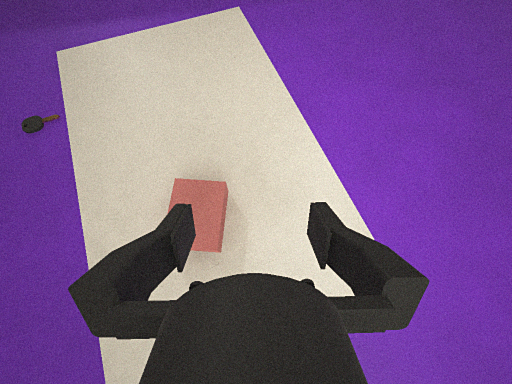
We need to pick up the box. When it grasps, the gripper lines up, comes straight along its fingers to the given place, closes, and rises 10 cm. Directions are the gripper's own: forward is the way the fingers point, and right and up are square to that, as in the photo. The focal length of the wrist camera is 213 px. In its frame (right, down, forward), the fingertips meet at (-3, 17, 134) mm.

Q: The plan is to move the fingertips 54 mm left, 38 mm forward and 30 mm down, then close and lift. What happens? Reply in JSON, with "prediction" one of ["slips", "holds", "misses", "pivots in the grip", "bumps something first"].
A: {"prediction": "slips"}
